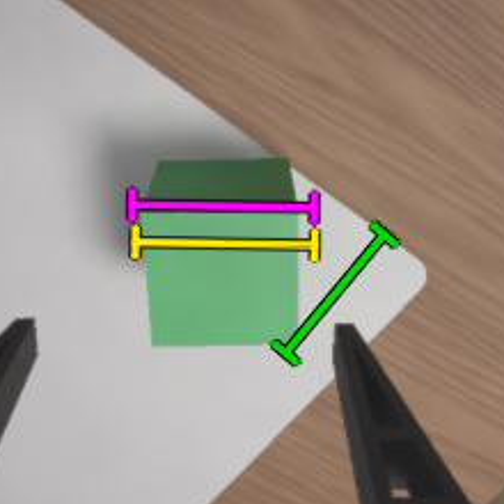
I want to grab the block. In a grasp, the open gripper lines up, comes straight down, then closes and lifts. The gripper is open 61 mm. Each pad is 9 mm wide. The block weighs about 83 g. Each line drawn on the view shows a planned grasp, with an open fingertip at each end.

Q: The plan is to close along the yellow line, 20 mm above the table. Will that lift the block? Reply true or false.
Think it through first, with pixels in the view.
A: Open fingertips: (135, 242) and (314, 245)
Way in: clear.
The fingers overlap it by 21 mm from their tips.
Width at the pads: 47 mm
Once gripped, the pads press on it head-on.
Weight: about 83 g
Center of mass: (224, 247), 1 mm horizontally from the middle of where it's gripped
The pads can hold that.
Answer: true
